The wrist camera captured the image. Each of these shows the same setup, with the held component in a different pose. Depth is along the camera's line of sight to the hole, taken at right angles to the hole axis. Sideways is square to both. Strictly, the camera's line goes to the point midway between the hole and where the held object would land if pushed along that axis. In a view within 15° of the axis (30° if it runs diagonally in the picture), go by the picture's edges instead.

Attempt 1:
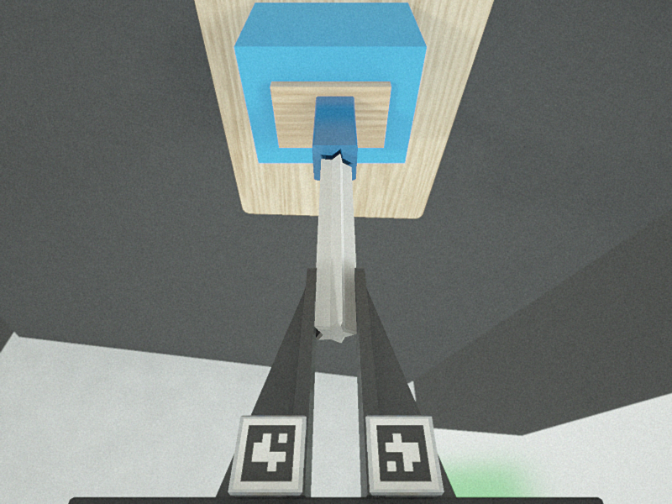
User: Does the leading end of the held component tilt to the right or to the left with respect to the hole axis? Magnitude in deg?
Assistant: 0°
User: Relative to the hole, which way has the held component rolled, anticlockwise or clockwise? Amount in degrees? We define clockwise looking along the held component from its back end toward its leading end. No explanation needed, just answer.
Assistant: 0°
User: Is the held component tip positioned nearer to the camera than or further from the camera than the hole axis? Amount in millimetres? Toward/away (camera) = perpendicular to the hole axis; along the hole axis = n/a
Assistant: 0.0 mm
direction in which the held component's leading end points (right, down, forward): [0.00, -0.77, 0.63]

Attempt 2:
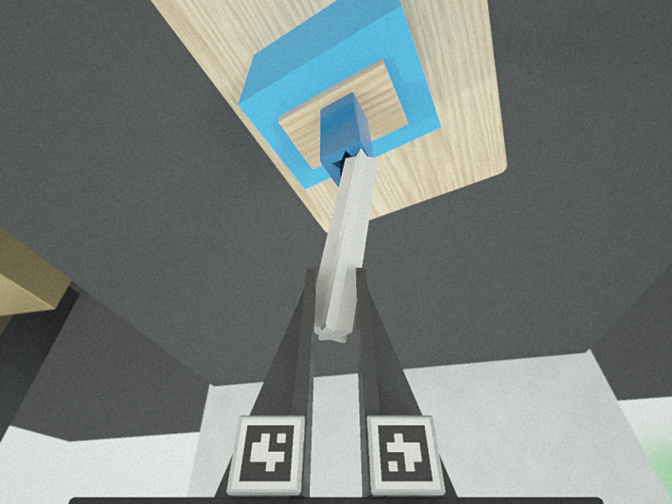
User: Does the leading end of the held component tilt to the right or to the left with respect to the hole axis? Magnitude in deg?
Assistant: 12° right
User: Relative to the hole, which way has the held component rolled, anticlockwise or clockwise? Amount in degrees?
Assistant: 4° clockwise
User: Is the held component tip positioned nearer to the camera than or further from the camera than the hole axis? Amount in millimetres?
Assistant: 2.5 mm nearer
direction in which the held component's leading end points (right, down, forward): [0.17, -0.80, 0.58]

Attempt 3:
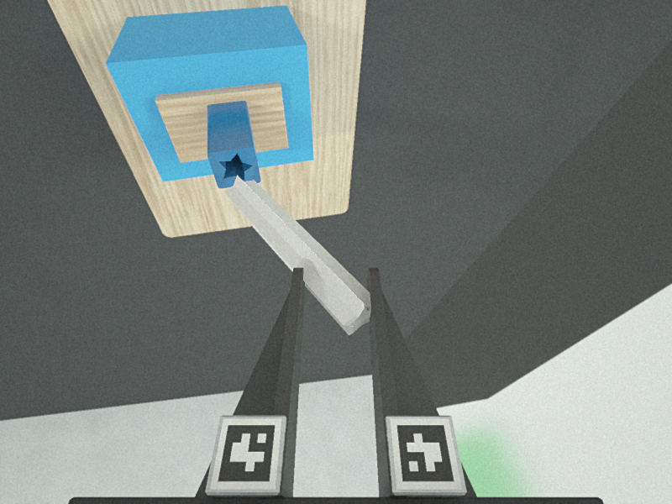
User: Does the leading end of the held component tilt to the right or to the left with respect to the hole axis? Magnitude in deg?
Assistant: 23° left
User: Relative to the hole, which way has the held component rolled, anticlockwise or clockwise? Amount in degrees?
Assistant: 14° anticlockwise
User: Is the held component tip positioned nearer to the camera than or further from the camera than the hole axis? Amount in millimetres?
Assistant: 3.0 mm further
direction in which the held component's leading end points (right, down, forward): [-0.61, -0.58, 0.53]

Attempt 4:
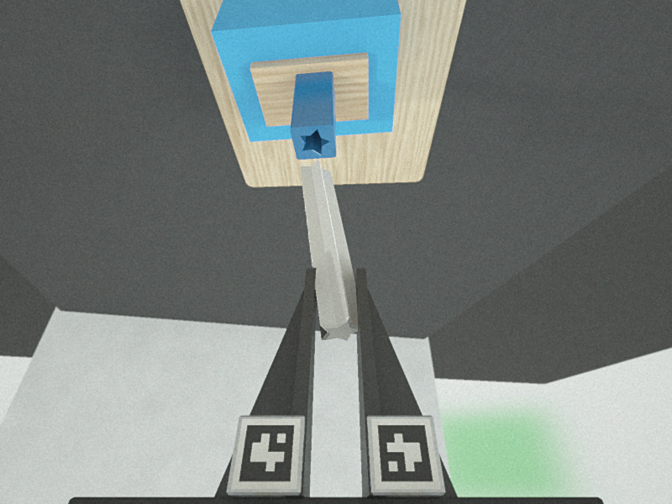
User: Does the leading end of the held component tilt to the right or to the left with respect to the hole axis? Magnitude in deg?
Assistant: 7° left
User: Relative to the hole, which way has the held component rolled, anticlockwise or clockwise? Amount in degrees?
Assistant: 5° clockwise
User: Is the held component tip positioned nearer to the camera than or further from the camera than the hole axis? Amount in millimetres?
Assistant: 3.0 mm further
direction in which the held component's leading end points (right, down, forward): [-0.14, -0.74, 0.66]

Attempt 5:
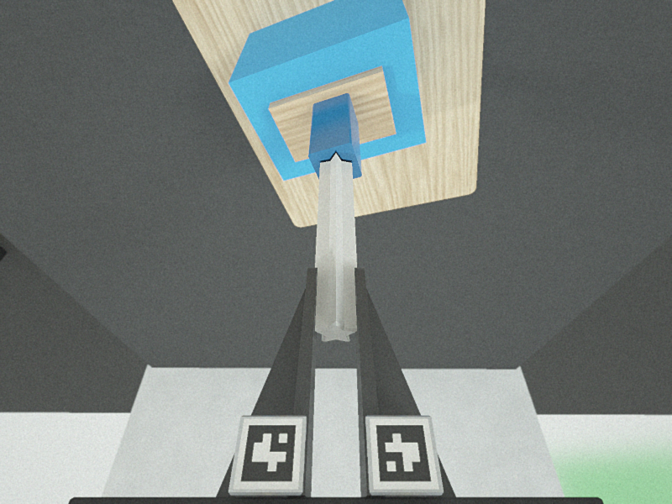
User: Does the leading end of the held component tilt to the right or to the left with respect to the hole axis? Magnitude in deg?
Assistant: 0°
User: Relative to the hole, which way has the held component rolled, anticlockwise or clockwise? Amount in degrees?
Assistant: 0°
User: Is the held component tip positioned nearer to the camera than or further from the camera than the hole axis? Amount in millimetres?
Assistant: 0.1 mm further
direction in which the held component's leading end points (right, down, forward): [0.00, -0.77, 0.63]

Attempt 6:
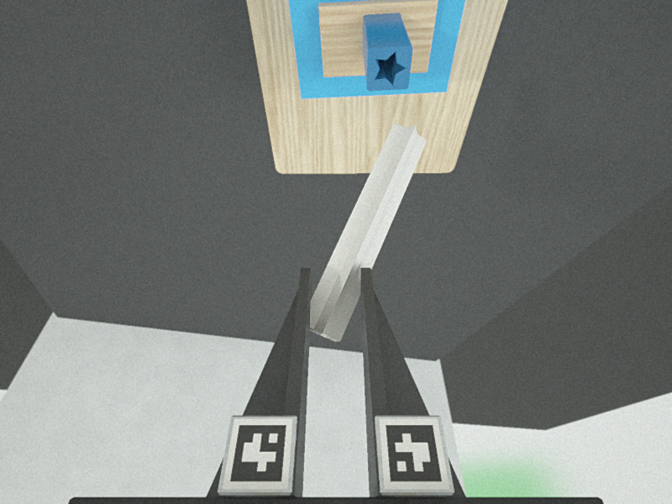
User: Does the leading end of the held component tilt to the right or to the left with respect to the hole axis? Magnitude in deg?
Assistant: 31° right
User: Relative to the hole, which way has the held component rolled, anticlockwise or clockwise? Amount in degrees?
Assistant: 1° clockwise
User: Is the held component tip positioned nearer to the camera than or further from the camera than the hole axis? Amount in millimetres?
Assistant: 5.7 mm further
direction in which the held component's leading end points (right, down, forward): [0.41, -0.88, 0.24]

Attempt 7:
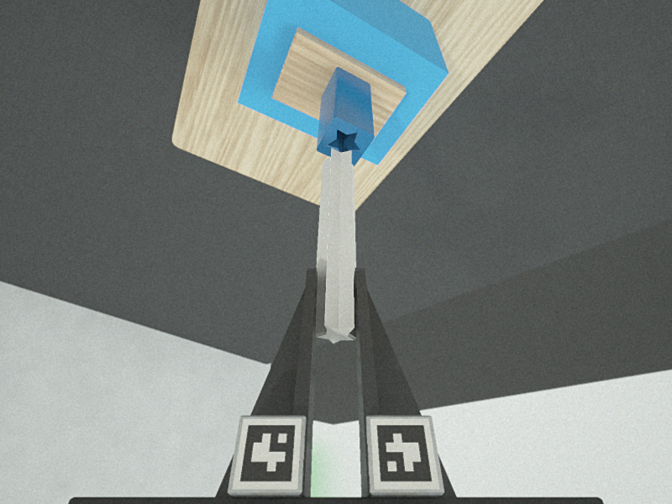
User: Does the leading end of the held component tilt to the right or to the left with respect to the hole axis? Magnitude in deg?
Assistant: 0°
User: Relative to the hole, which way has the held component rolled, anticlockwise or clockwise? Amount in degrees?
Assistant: 0°
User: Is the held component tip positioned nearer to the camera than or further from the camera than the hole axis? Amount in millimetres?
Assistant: 4.8 mm further
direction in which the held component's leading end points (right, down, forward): [0.02, -0.81, 0.58]

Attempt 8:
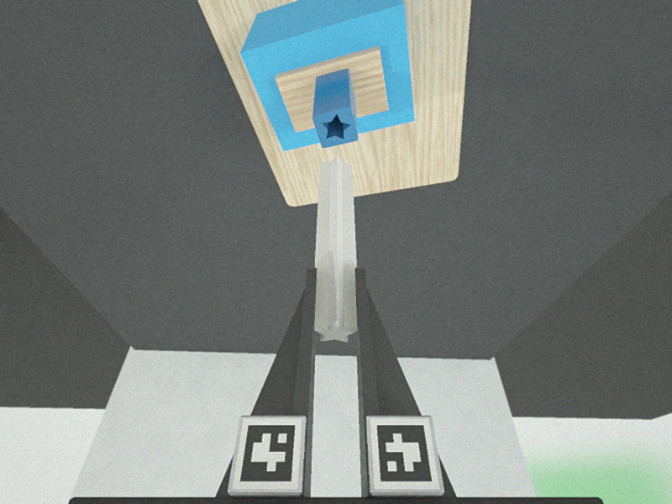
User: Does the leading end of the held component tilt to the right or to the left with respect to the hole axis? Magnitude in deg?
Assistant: 0°
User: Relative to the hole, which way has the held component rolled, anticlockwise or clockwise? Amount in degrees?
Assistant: 0°
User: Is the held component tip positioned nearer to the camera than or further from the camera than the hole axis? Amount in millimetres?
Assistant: 0.0 mm
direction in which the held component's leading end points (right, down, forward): [0.00, -0.77, 0.64]
